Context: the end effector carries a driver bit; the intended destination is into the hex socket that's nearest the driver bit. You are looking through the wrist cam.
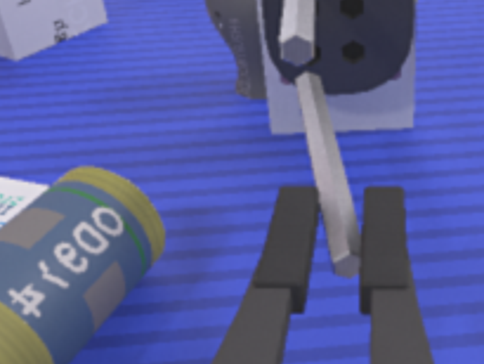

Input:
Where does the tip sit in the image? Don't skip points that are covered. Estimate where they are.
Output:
(307, 83)
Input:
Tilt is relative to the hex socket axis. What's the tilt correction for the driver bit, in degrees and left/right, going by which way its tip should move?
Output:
7° right
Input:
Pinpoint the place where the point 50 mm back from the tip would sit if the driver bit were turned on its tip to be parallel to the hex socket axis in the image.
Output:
(304, 185)
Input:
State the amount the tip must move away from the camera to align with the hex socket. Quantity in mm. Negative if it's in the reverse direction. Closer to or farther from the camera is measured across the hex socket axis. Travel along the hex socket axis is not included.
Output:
0.9
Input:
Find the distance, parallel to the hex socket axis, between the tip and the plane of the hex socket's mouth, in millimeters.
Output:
21.9 mm
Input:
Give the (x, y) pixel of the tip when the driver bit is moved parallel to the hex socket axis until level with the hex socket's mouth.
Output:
(308, 51)
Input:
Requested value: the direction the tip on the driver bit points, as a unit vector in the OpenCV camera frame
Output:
[-0.16, -0.59, 0.79]
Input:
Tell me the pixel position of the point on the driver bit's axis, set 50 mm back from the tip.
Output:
(332, 191)
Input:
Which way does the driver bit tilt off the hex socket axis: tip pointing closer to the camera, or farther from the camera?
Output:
closer
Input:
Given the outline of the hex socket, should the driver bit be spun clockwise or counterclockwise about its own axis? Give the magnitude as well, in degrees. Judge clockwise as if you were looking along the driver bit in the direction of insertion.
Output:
0 degrees
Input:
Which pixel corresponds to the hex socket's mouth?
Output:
(309, 54)
